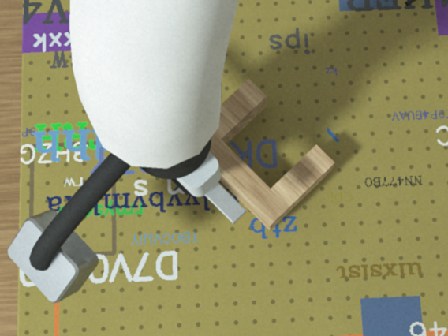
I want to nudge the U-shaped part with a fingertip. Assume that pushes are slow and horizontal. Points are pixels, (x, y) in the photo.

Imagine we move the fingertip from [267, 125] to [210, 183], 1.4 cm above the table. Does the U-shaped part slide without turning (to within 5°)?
No.
